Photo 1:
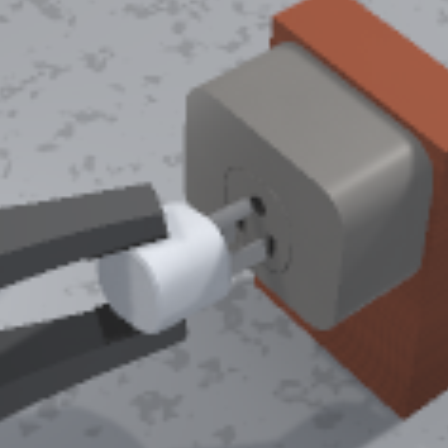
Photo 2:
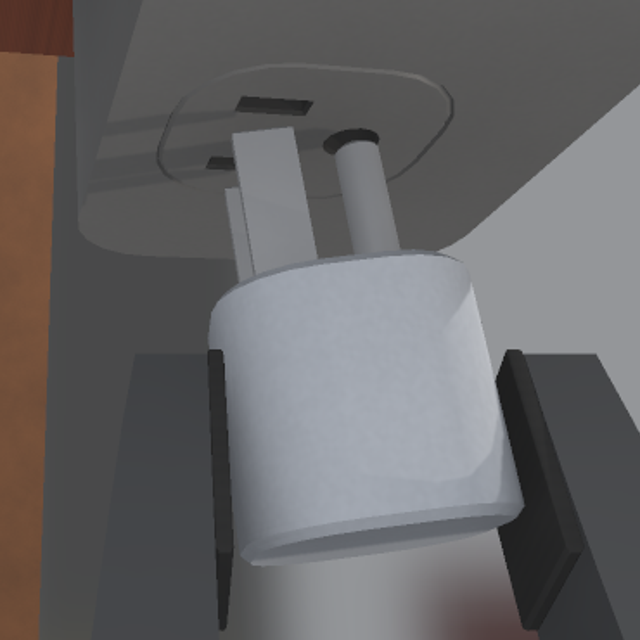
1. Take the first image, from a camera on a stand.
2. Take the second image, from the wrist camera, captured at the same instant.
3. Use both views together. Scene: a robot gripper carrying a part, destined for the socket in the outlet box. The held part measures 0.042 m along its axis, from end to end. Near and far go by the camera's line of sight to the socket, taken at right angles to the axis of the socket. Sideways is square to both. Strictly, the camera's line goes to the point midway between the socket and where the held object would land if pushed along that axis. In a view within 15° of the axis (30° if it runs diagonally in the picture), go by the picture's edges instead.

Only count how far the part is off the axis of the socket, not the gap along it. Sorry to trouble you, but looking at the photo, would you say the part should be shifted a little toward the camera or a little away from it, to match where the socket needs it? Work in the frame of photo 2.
away
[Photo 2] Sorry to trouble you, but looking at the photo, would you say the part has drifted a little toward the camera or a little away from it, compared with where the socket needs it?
toward
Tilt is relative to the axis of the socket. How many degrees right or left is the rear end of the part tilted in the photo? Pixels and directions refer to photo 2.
4° right.
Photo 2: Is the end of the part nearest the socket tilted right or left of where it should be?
left
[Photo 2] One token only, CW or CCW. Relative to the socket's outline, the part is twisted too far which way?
CCW
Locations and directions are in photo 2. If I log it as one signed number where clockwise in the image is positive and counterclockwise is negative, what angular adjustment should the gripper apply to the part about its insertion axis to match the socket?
12°
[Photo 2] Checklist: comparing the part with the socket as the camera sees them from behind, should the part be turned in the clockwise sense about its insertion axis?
Yes
